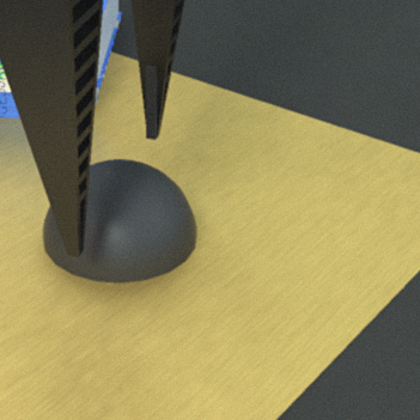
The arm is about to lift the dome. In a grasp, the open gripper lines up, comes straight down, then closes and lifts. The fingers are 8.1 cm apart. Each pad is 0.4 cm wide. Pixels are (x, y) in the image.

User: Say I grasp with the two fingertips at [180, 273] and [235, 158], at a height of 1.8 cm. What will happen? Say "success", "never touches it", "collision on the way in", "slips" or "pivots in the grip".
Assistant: never touches it
